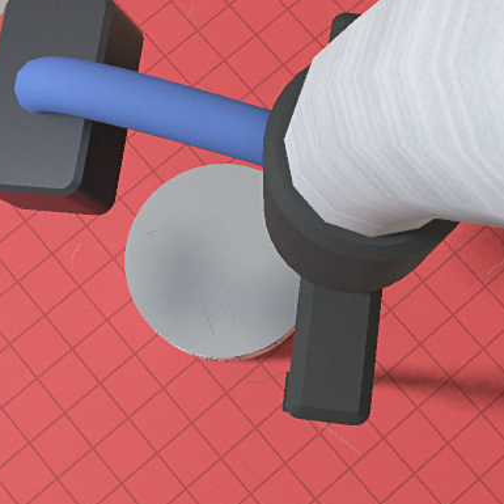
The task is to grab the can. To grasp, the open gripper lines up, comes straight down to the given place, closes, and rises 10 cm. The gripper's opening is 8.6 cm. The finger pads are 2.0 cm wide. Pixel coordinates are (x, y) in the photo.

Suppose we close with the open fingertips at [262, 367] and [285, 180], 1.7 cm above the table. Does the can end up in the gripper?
Yes
